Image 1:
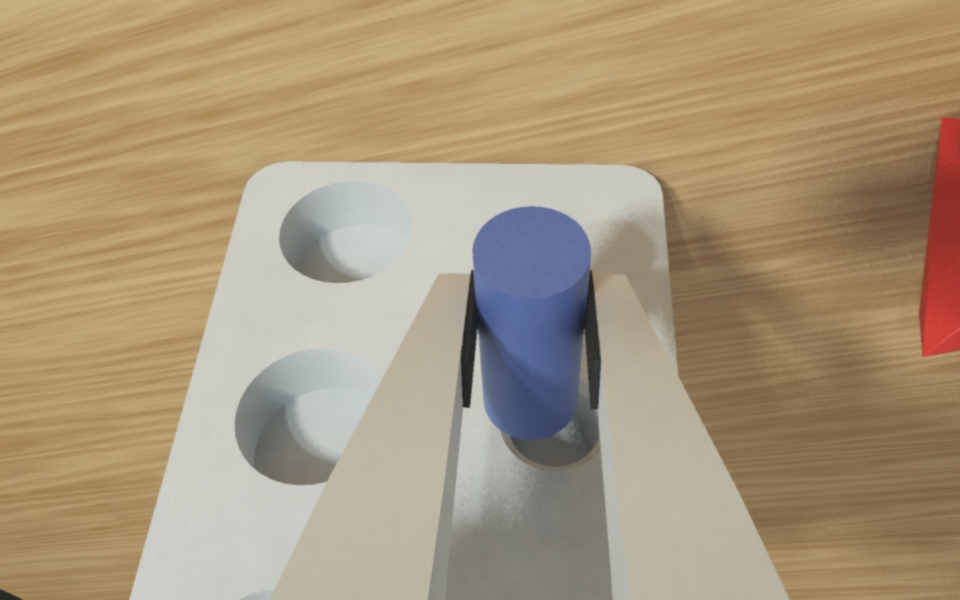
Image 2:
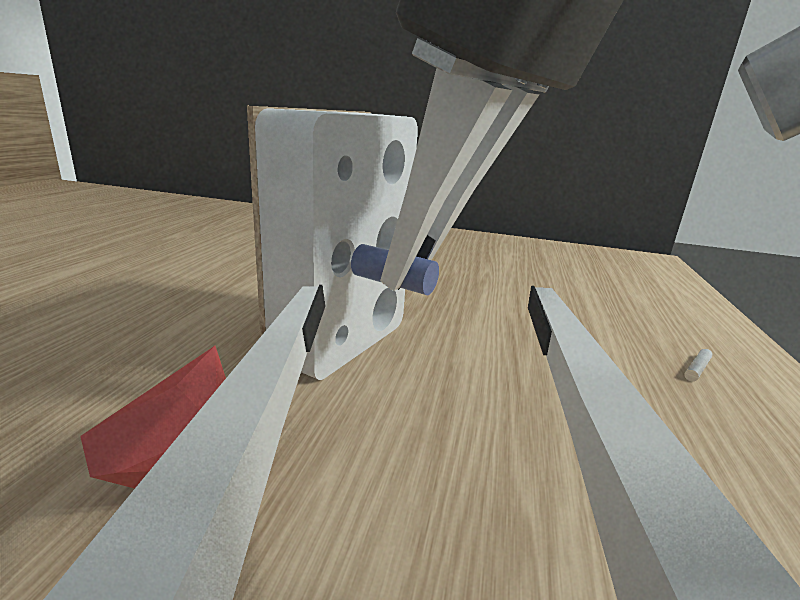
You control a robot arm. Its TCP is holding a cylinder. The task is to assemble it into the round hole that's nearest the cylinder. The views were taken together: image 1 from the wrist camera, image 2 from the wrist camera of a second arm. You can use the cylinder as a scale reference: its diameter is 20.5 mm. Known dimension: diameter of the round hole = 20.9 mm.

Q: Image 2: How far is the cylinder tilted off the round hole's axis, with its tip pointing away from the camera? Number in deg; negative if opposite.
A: 0

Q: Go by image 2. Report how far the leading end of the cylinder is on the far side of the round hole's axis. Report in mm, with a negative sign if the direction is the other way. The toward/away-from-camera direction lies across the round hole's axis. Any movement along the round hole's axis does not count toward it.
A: 5.1

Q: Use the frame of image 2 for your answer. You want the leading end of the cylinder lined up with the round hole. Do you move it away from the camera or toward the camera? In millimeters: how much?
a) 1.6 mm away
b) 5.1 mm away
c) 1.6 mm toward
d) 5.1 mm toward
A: d

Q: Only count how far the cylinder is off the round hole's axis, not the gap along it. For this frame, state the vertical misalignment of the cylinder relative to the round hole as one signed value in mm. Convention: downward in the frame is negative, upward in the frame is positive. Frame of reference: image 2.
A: +1.7 mm

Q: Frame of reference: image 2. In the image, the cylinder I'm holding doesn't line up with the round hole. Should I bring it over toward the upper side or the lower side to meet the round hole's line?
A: lower
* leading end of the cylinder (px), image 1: (530, 397)
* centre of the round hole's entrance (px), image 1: (554, 420)
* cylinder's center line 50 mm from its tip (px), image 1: (531, 251)
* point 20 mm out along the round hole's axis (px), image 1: (556, 373)
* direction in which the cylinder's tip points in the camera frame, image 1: [0.04, 0.59, 0.81]
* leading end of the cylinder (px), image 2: (360, 259)
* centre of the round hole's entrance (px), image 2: (343, 258)
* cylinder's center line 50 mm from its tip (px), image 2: (430, 278)
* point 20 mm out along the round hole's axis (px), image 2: (369, 265)
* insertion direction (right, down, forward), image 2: [-0.86, -0.25, 0.44]
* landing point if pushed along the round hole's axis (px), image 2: (348, 256)
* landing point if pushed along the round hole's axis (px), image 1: (530, 418)

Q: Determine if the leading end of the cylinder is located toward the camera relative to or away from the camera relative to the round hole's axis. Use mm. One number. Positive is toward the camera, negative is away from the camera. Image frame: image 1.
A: -0.2
